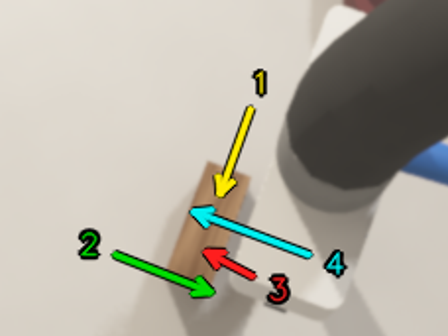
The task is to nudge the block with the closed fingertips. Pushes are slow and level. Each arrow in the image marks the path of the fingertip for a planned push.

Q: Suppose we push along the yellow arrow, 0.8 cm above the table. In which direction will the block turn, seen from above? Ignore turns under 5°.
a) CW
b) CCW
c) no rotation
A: c
